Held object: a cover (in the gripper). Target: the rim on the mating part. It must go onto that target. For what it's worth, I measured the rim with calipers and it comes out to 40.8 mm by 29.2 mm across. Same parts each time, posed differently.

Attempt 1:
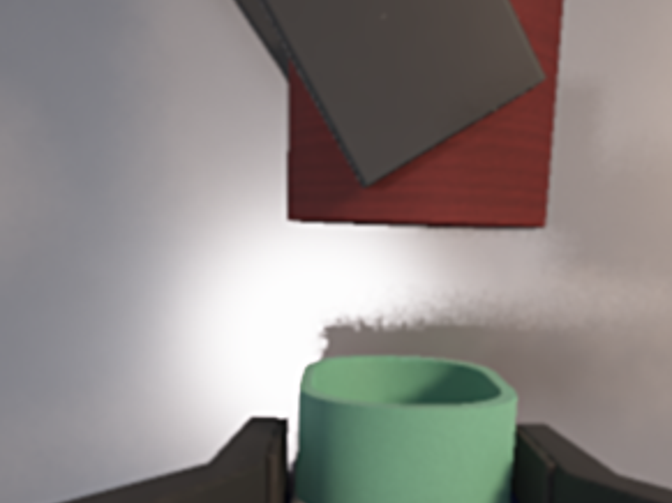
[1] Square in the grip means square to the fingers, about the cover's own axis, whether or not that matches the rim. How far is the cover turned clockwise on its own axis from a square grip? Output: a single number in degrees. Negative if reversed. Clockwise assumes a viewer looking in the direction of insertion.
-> 0.0
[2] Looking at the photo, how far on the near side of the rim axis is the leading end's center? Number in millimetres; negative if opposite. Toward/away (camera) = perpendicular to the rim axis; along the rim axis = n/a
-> 0.0
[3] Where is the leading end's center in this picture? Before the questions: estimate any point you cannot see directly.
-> (409, 225)

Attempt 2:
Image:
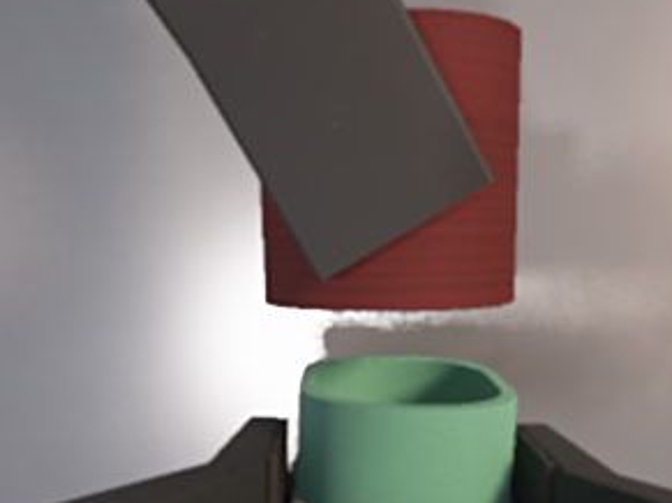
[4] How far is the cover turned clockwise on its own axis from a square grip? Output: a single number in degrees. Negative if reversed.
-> 0.0
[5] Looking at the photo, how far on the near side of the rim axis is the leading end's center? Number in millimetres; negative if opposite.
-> -0.5
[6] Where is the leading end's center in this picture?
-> (388, 297)

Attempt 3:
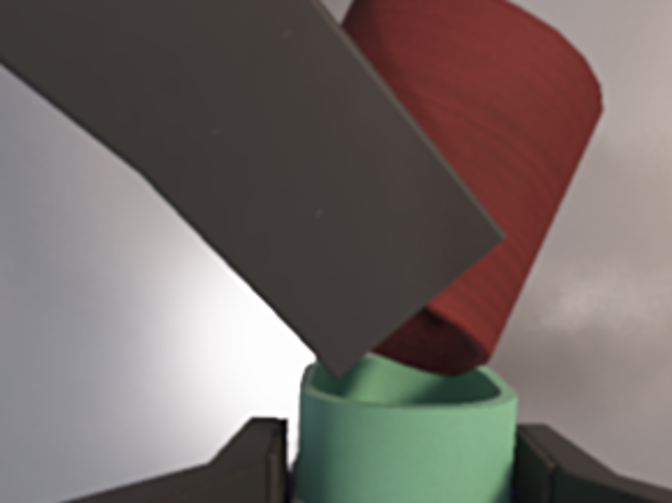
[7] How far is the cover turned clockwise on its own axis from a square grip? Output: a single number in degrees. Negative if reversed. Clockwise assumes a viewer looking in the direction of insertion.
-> 7.5
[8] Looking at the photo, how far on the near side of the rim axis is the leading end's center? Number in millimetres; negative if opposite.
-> 11.7
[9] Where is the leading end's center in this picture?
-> (354, 316)

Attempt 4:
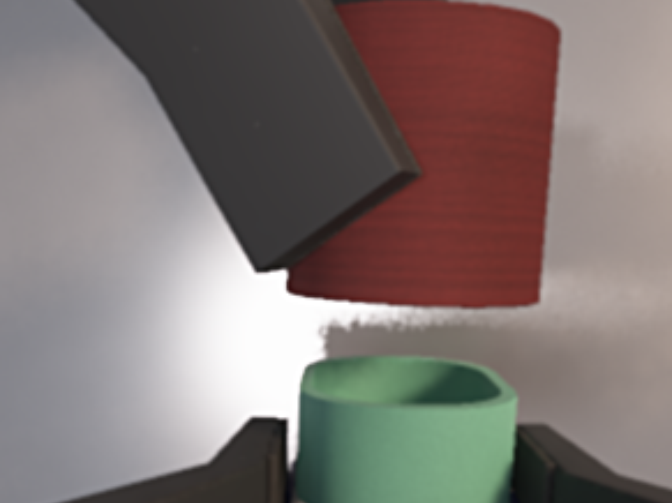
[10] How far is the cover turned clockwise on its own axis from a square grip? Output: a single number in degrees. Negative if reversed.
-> -27.1
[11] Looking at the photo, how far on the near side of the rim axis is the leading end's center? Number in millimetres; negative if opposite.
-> 0.0
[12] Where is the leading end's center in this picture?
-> (406, 293)

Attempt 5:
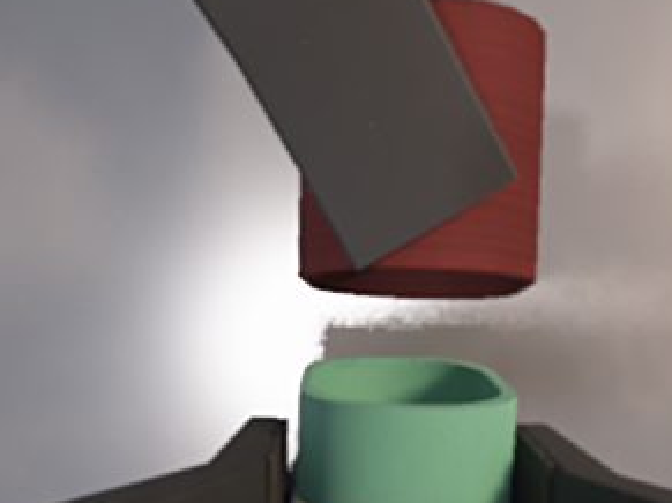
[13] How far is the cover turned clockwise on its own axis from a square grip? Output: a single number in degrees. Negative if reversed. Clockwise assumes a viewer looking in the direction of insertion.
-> 0.0
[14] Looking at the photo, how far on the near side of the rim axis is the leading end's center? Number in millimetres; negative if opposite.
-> -6.0
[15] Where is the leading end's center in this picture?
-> (413, 287)

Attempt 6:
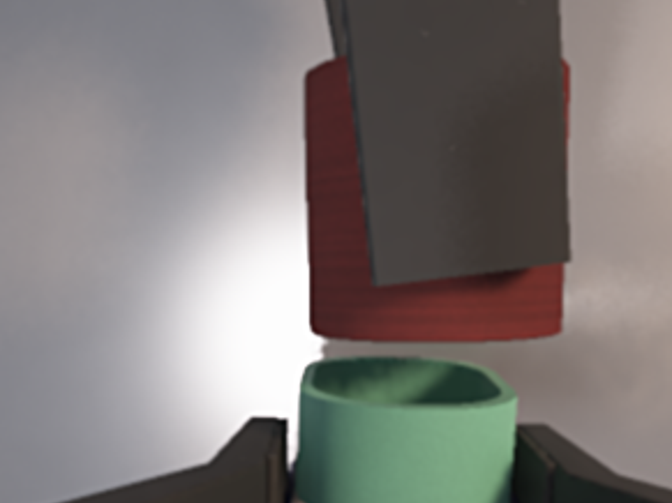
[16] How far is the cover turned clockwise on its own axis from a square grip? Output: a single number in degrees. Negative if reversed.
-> 0.0
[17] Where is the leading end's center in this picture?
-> (427, 327)

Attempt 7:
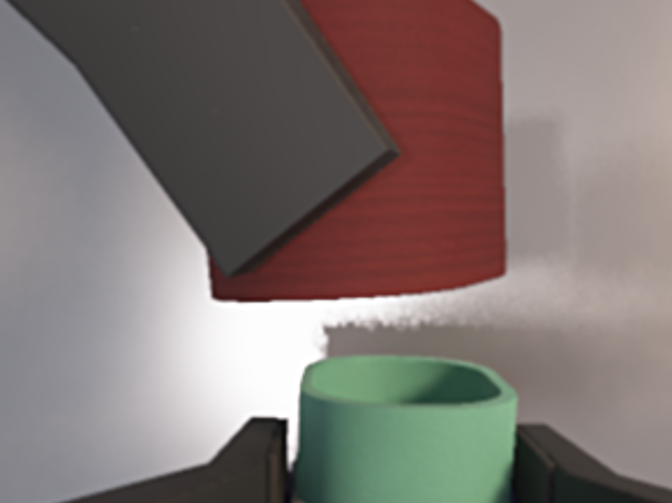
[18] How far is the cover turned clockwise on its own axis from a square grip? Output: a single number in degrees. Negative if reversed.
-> 10.0
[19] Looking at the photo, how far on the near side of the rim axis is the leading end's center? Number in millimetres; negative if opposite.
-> 5.6
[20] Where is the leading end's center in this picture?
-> (366, 286)

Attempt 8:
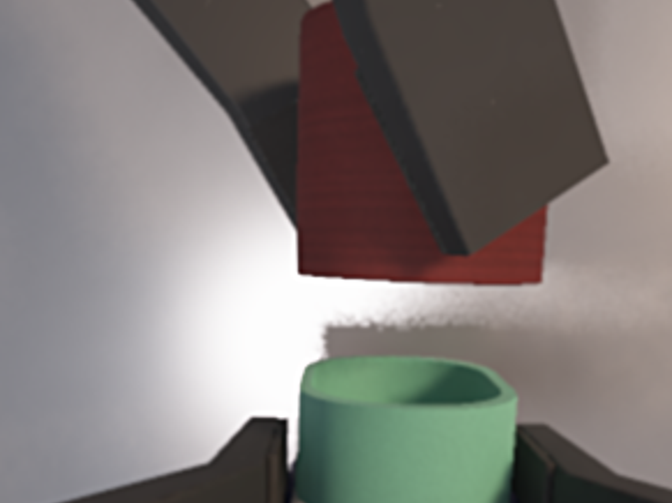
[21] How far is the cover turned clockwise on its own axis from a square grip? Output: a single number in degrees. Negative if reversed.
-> 19.1
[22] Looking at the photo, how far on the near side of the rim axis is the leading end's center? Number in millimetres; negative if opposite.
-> -4.1
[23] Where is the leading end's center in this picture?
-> (410, 277)
